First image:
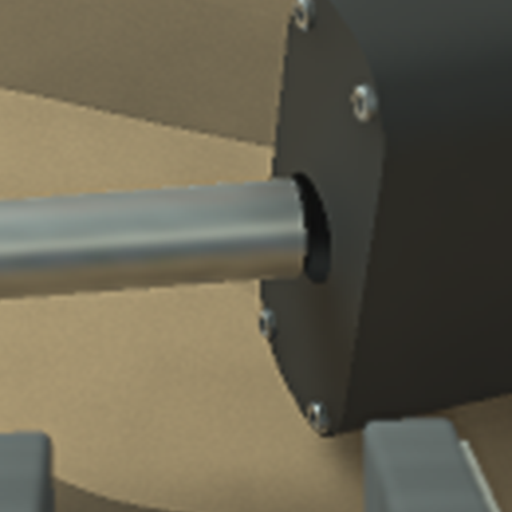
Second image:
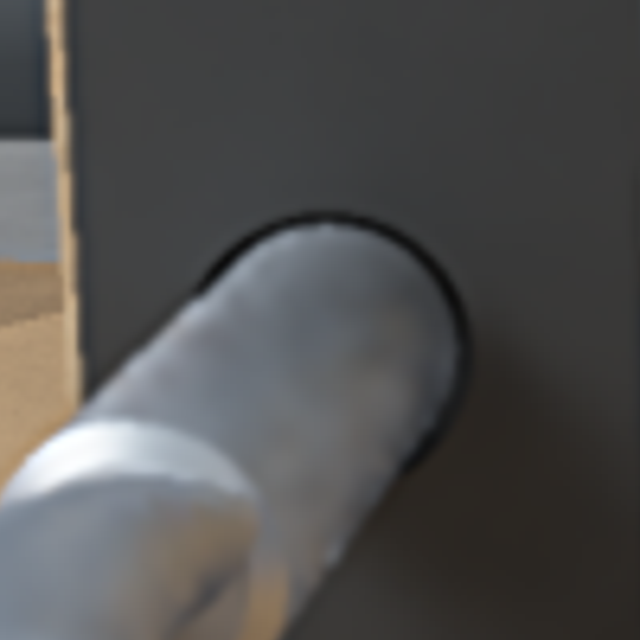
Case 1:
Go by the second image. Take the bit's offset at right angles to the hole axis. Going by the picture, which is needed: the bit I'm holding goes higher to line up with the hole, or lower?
lower

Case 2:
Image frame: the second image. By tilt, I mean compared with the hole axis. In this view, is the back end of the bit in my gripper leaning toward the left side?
Yes

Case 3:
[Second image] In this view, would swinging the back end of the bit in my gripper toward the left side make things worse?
Yes
